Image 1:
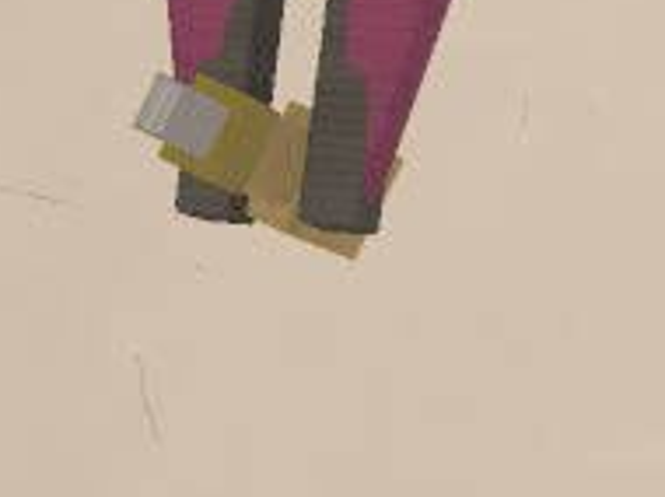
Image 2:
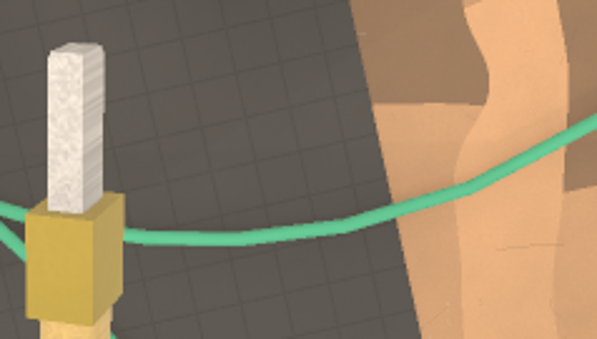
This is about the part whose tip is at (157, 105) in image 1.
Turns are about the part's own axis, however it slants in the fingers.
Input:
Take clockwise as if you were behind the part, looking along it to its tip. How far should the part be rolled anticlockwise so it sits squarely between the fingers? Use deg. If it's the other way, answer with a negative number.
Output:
-20

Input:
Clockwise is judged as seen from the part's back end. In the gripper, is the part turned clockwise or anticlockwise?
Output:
Anticlockwise

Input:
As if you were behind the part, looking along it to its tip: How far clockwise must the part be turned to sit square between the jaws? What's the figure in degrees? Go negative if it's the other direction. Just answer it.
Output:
20

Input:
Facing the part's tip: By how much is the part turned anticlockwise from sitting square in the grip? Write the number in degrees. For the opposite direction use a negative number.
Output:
-20
